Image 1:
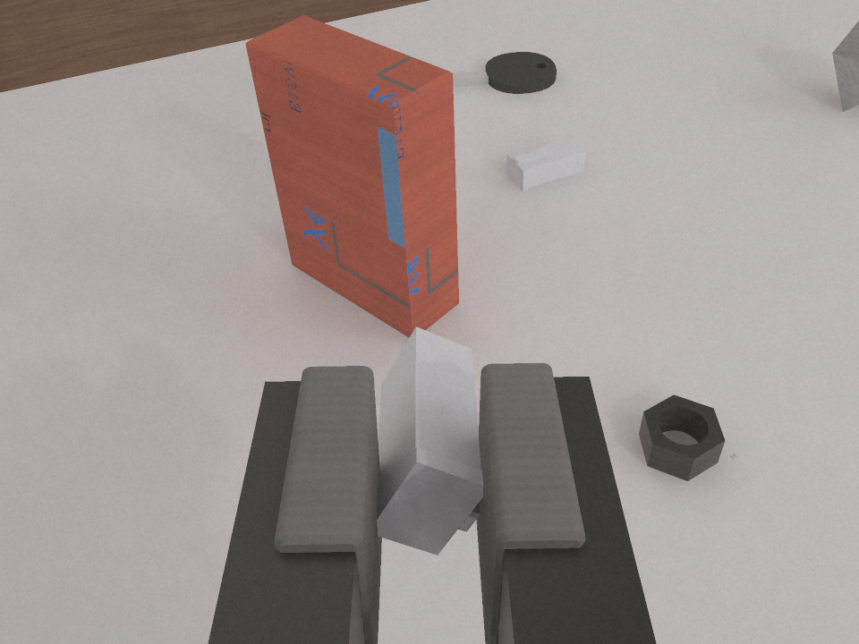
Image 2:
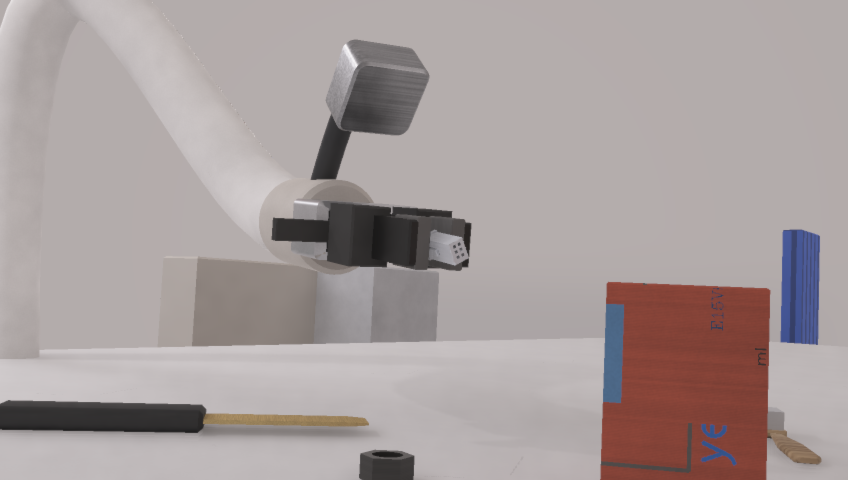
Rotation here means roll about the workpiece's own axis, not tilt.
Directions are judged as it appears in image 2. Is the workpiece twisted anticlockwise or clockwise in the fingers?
anticlockwise

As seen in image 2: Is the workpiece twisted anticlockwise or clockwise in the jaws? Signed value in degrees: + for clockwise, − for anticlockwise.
-27

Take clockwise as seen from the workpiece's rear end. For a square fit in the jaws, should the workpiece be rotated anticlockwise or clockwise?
anticlockwise

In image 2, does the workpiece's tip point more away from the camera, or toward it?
toward

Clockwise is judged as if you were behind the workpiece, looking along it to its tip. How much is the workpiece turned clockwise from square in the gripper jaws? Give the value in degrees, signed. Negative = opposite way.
27
